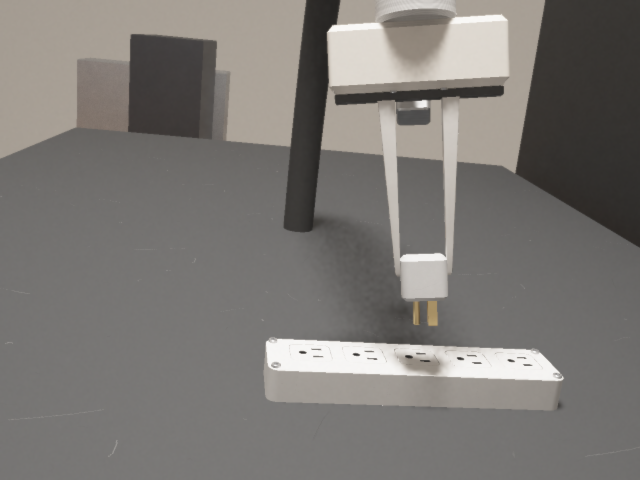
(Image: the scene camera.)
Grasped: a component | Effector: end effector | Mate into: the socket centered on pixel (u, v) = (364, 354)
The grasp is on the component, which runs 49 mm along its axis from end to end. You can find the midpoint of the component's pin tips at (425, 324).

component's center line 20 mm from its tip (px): (424, 296)
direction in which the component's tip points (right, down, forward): [0.04, 1.00, 0.07]
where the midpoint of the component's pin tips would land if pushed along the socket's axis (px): (418, 373)
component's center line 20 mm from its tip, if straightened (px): (429, 297)
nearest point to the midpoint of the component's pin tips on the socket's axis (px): (369, 307)

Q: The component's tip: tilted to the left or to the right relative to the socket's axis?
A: right

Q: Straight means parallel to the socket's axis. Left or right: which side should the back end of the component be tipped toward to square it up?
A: Right

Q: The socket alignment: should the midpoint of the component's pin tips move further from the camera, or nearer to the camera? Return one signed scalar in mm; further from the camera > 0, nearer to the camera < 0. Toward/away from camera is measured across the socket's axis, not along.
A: +17.2

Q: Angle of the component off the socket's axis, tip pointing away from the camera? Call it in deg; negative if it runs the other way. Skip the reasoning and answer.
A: -10

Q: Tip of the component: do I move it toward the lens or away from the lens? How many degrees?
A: Away from the lens, 10°
